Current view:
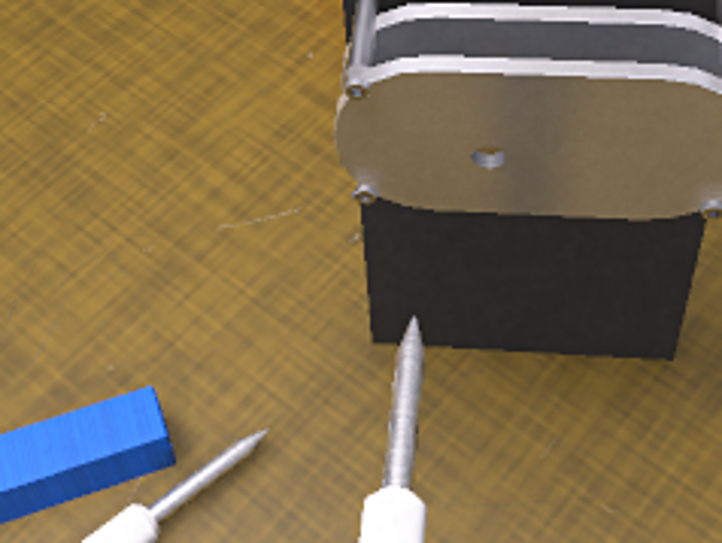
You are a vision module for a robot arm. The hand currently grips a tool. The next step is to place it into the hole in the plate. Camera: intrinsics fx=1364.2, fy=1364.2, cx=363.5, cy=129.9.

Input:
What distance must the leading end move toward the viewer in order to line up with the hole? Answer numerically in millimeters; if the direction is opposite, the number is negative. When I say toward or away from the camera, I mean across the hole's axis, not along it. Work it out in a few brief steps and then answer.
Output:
Leading end at [414, 318], hole at [488, 157]
Gap along the axis ≈ 32.1 mm
Pushed straight in, it lands at [425, 183]
Its miss has a component of 30.9 px away from the viewer
Scale that way ≈ 3.13 px/mm
Offset = 30.9 / 3.13 = 9.9 mm
Final answer: +9.9
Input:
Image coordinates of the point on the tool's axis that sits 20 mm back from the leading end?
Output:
[405, 411]
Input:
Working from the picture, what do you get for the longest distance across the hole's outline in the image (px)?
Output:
33
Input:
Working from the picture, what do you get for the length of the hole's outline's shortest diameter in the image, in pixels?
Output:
21
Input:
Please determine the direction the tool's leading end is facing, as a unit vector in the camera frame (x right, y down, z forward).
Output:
[0.11, -0.74, 0.66]
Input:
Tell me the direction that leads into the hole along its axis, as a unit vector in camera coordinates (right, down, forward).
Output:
[0.10, -0.76, 0.64]
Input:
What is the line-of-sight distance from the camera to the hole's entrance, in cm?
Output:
27.0 cm
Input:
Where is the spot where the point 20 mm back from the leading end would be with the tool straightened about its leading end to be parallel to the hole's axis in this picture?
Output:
[406, 413]
